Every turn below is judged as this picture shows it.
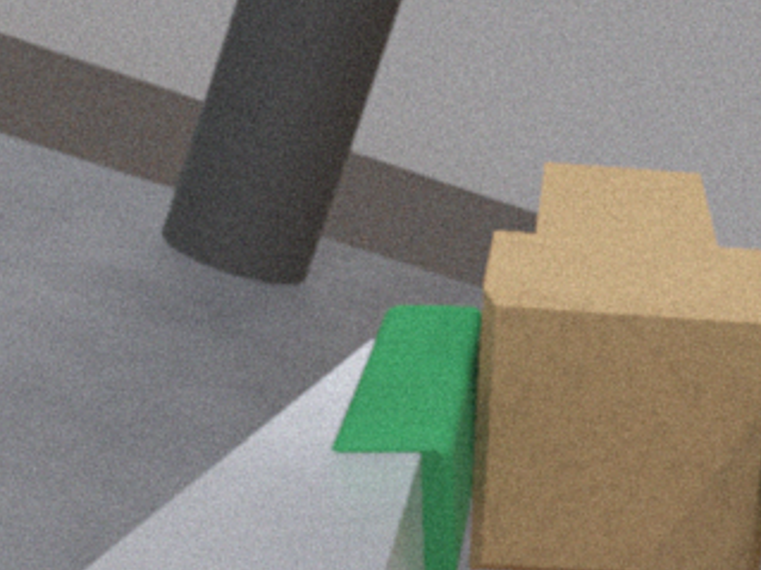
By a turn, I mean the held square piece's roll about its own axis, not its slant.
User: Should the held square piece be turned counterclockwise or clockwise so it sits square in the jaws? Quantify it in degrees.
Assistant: counterclockwise, 4 deg
